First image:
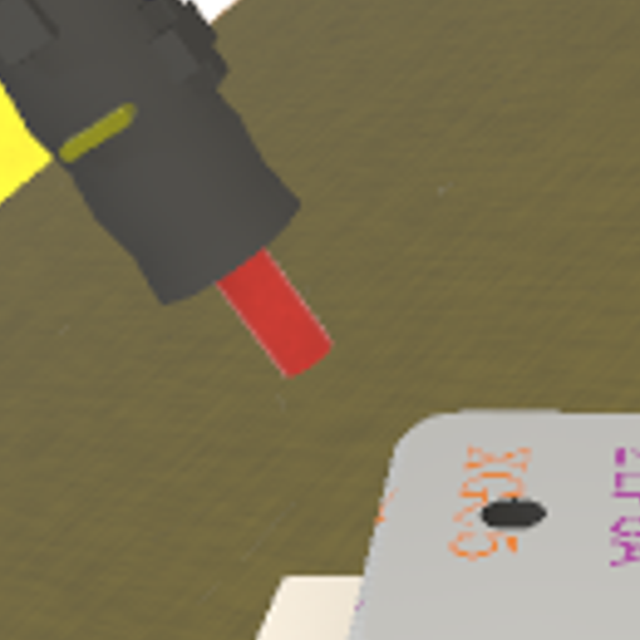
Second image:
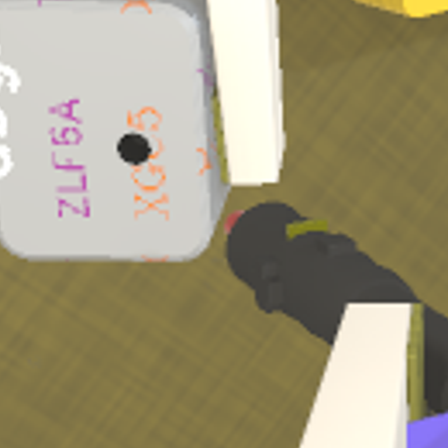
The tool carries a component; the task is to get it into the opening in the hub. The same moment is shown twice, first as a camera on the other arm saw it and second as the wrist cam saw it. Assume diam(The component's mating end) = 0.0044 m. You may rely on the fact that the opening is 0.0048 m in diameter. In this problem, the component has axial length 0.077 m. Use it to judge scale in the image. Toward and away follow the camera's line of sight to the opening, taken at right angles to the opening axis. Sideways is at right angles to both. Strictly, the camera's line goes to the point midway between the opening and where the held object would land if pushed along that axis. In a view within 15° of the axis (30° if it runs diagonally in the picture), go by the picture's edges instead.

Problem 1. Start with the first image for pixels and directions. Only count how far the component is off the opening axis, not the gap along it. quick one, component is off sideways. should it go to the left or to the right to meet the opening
to the right

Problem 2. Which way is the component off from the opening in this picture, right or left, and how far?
Left, 14 mm

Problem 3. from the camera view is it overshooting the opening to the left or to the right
to the left

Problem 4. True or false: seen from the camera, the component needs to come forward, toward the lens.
True

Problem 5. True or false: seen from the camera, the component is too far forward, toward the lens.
False

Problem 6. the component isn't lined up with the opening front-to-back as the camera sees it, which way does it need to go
forward, toward the camera

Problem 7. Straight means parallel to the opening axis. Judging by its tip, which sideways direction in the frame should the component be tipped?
Left

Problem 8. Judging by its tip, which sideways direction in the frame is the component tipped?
Right

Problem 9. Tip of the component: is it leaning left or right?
Right.

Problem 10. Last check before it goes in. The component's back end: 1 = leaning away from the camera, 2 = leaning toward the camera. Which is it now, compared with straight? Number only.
1

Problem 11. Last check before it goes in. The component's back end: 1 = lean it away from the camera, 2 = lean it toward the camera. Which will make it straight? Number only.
2

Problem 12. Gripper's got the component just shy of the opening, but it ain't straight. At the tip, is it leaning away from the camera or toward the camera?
Toward
